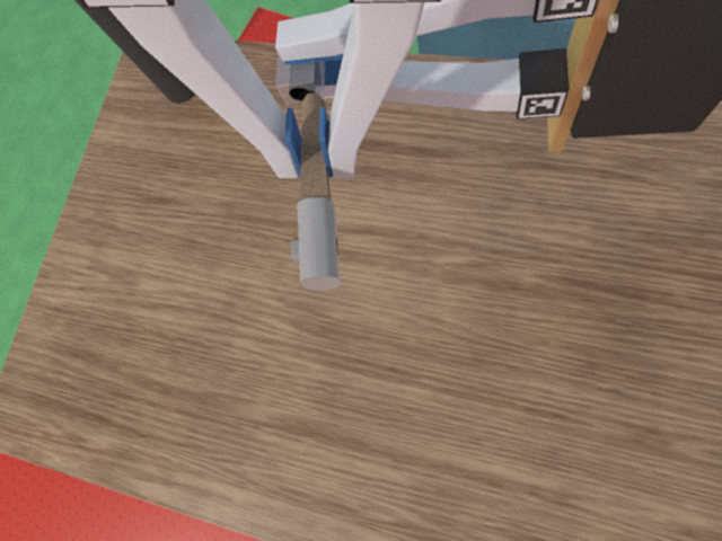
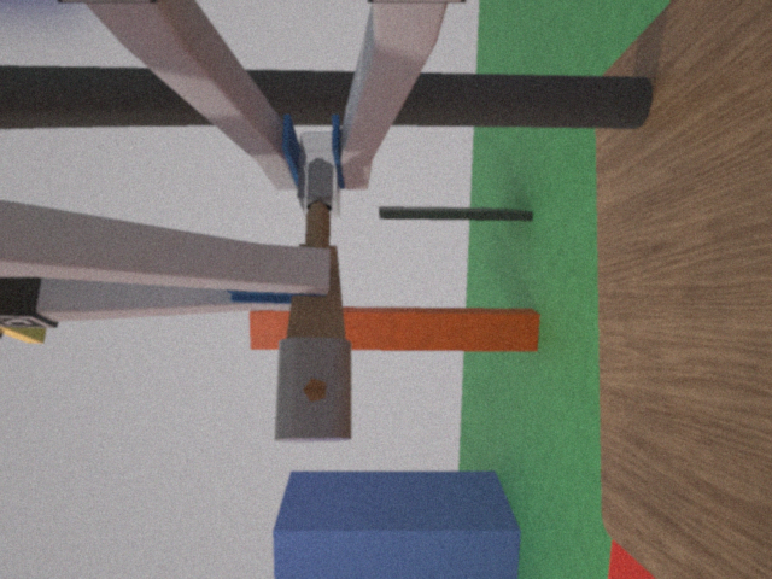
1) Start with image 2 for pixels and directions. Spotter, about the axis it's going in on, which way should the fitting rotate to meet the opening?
Counterclockwise
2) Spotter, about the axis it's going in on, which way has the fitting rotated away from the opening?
Clockwise
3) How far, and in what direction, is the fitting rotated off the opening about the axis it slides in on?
10.4 degrees clockwise
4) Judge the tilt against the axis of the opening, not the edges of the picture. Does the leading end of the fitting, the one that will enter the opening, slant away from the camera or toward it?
away
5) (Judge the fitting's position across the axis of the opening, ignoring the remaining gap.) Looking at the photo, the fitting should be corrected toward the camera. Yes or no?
No
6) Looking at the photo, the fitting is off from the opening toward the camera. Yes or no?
Yes
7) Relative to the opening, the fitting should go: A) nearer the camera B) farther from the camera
B
